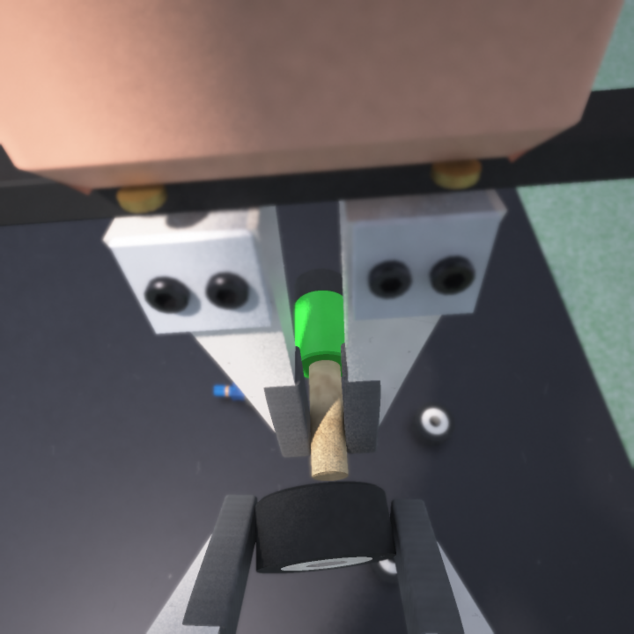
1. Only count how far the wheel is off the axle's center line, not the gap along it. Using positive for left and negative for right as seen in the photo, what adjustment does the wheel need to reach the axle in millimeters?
-2.5 mm
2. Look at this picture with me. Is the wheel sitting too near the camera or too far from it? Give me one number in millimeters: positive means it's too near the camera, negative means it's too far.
-2.6 mm
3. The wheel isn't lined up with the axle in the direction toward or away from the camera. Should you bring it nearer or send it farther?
Nearer
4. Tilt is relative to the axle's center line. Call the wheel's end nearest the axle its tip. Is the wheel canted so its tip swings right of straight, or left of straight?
Left
